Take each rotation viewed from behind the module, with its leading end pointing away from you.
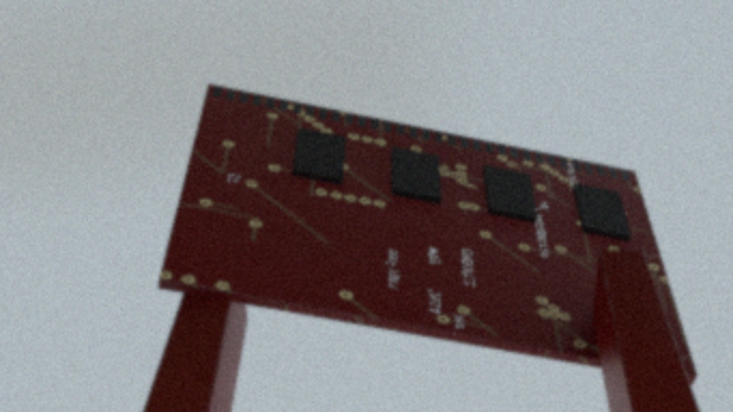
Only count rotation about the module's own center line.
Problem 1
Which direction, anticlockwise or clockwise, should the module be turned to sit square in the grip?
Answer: Anticlockwise
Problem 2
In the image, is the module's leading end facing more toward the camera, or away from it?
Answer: Away
